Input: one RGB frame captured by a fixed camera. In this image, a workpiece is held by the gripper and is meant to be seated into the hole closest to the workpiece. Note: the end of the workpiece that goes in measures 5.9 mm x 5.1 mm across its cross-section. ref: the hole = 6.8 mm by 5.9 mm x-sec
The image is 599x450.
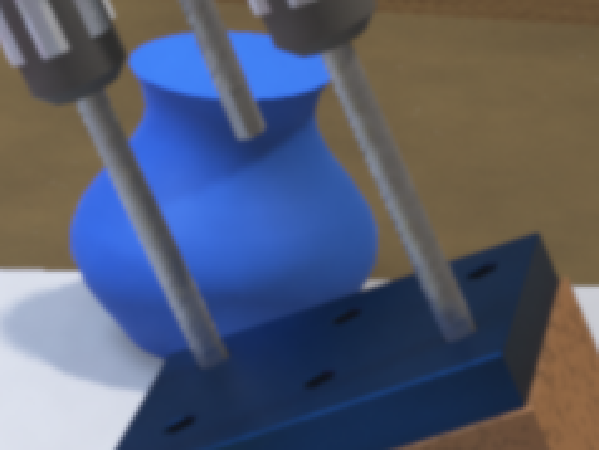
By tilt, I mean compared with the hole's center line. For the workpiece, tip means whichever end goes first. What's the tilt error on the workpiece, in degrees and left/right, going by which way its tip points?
2° left
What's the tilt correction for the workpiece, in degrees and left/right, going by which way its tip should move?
2° right
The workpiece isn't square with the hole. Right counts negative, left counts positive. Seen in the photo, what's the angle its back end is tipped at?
-2°
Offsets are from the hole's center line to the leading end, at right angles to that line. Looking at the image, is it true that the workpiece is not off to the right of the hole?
Yes
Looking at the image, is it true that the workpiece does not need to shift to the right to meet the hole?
No
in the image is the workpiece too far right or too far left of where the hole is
too far left
